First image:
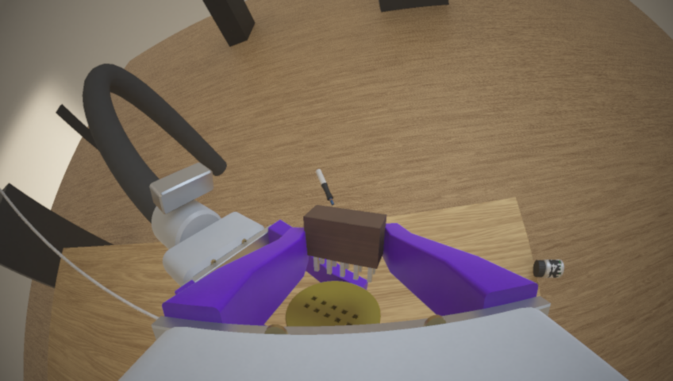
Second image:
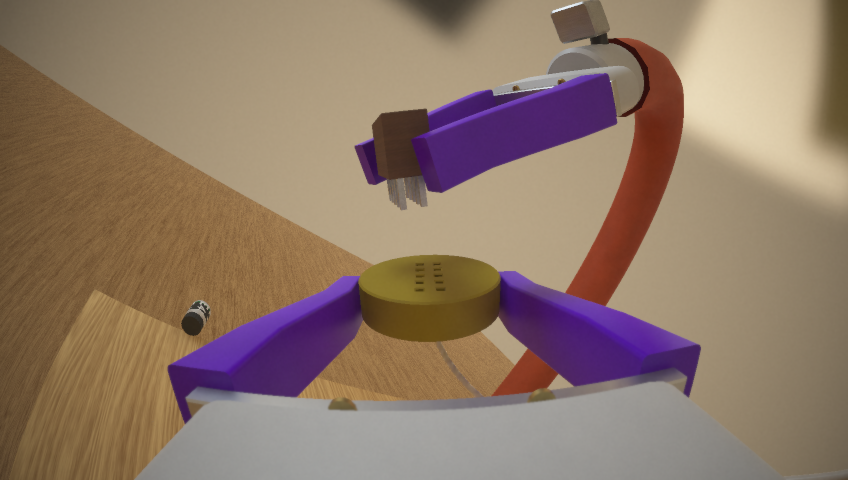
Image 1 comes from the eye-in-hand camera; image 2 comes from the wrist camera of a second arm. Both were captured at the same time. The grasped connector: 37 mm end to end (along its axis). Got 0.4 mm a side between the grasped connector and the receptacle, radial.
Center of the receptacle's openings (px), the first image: (330, 310)
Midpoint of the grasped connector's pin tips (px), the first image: (344, 271)
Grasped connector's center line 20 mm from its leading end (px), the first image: (345, 242)
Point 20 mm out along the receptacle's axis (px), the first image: (328, 289)
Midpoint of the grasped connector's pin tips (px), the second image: (406, 202)
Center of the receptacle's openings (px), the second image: (429, 275)
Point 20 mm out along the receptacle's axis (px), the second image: (427, 229)
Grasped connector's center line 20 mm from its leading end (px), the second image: (400, 156)
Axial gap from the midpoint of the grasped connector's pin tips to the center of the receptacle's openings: 30 mm
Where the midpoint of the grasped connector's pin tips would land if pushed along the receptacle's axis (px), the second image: (409, 271)
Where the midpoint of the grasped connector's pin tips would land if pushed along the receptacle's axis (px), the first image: (346, 306)

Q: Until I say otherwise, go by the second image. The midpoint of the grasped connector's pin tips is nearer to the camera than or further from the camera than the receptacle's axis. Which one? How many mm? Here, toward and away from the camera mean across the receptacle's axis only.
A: Further, 7 mm

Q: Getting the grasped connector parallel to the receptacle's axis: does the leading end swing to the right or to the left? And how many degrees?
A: Left, 5°

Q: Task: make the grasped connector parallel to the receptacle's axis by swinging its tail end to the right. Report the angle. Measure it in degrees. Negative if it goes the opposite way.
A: 5

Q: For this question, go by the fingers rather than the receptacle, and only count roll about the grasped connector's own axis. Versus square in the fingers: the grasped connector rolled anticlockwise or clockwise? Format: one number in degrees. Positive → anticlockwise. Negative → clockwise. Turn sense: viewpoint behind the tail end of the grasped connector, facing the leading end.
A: -21

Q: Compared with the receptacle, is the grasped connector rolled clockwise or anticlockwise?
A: Anticlockwise

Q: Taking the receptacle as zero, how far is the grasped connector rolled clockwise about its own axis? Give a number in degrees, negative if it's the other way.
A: -12

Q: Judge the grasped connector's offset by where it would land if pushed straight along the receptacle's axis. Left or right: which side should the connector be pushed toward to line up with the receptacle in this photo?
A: right

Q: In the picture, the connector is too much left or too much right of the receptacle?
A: Too much left

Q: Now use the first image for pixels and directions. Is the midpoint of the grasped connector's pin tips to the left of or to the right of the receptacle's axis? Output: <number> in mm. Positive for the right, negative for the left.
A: 10

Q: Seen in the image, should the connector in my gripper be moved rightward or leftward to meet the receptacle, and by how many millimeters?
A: Leftward, 10 mm
